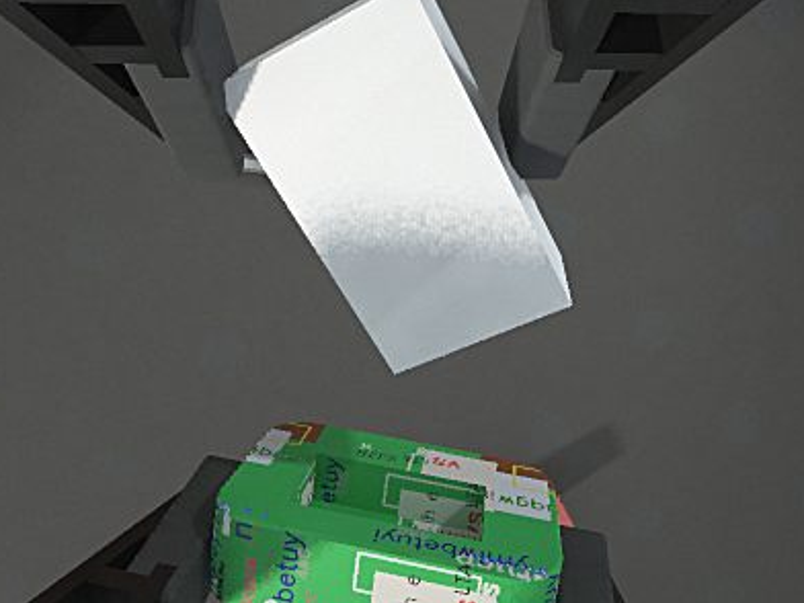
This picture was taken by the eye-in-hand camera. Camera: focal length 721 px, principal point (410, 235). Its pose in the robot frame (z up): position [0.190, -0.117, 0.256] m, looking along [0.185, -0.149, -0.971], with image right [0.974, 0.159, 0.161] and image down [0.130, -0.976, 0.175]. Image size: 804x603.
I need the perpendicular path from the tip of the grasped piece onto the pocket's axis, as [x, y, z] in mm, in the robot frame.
[-10.2, -0.3, -3.0]
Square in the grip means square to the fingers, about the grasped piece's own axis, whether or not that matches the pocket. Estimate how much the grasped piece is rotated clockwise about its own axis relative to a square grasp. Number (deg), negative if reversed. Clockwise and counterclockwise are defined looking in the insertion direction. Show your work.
Across its tip, its midline runs from (399, 345) to (566, 279)
Square in the fingers, that would run from (399, 353) to (563, 272)
So it's rolled about 9° clockwise
=> 9
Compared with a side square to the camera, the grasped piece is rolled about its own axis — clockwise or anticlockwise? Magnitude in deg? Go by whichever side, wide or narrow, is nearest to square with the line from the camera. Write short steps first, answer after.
Across its tip, its midline runs from (399, 345) to (566, 279)
Square to the camera, that would run from (400, 357) to (560, 268)
So it's rolled about 15° clockwise
=> clockwise, 15 deg
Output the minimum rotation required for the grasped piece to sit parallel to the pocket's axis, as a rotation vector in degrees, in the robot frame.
[-7, 0, -37]
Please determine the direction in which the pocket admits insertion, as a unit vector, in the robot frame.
[0.03, -1.00, -0.01]
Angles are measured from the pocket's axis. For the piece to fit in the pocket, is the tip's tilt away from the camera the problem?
Yes
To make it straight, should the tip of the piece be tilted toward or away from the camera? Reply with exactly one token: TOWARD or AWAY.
TOWARD
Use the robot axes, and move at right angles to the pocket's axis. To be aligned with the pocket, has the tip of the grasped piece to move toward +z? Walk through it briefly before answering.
Move to the right ≈ -10.6 mm, along [0.97, 0.03, 0.25]
Move further from the camera ≈ 0.4 mm, along [0.25, 0.02, -0.97]
z: -10.6 × 0.25 + 0.4 × -0.97 = -3.0 mm
=> no
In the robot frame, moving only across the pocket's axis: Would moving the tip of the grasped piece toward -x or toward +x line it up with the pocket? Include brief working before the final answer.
Move to the right ≈ -10.6 mm, along [0.97, 0.03, 0.25]
Move further from the camera ≈ 0.4 mm, along [0.25, 0.02, -0.97]
x: -10.6 × 0.97 + 0.4 × 0.25 = -10.2 mm
=> -x
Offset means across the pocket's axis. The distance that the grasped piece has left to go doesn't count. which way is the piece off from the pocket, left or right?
right
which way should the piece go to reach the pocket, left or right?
left
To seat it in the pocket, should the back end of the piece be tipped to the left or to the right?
right
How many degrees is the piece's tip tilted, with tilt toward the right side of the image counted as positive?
34°
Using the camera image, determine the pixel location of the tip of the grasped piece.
(480, 313)
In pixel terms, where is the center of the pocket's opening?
(392, 493)
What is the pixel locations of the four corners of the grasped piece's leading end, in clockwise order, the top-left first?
(404, 320), (561, 255), (572, 305), (394, 374)
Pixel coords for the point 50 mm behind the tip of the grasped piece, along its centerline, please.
(331, 48)
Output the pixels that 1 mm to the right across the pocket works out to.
5.6
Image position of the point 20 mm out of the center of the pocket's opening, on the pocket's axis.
(406, 388)
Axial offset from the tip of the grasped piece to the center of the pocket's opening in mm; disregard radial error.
35.6 mm
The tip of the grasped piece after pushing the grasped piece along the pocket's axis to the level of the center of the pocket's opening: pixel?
(450, 504)
